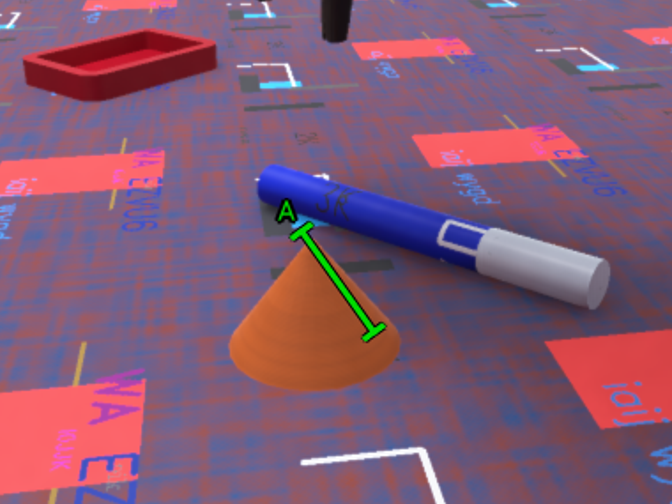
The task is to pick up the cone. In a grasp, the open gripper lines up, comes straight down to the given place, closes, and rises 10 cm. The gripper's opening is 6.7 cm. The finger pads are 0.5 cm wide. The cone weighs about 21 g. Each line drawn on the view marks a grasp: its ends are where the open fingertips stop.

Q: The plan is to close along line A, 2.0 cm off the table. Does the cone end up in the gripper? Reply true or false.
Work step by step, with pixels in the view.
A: Open fingertips: [301, 231] and [373, 332]
Way in: clear.
The fingers overlap it by 0.9 cm from their tips.
They meet a corner or a slope.
That's too steep for friction to hold.
Answer: false
